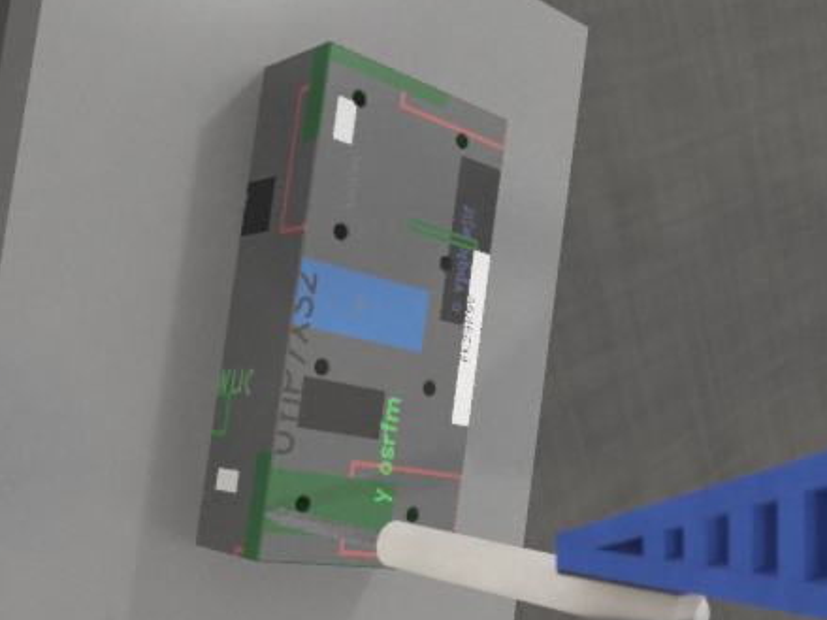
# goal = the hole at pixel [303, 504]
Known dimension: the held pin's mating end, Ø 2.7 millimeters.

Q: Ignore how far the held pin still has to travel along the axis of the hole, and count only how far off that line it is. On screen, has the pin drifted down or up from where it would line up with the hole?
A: Down
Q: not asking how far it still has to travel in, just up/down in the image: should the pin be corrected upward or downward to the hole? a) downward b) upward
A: b
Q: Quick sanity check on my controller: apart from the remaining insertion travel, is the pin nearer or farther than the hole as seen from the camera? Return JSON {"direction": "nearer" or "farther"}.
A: {"direction": "nearer"}
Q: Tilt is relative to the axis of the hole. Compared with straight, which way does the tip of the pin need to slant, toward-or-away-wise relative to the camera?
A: Away from the camera
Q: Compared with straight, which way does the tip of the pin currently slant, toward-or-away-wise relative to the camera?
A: Toward the camera
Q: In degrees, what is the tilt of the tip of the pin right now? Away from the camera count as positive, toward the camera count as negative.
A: -7°
